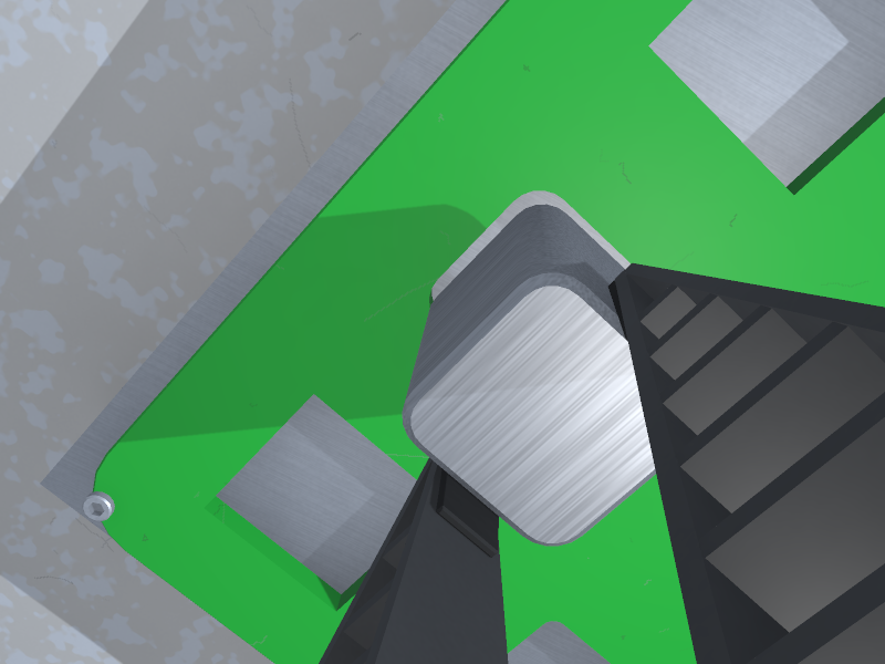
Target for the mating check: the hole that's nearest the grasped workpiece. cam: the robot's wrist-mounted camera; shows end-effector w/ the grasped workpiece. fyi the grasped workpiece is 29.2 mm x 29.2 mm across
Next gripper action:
It's lined up and straight, so slide it straight in.
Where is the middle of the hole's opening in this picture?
[539, 300]
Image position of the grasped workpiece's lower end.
[542, 314]
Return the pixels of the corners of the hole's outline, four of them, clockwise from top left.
[538, 175], [666, 298], [540, 413], [415, 302]
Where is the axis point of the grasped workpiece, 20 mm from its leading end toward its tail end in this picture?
[546, 362]
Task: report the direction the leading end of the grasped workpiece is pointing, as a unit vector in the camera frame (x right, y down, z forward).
[0.07, -0.35, 0.93]
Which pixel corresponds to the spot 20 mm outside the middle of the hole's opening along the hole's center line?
[543, 343]
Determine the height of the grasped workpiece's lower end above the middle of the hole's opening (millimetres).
7.1
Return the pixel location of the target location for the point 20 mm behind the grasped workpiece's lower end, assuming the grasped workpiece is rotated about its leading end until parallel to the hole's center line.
[546, 362]
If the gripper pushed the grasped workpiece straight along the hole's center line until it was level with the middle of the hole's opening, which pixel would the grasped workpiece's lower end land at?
[540, 301]
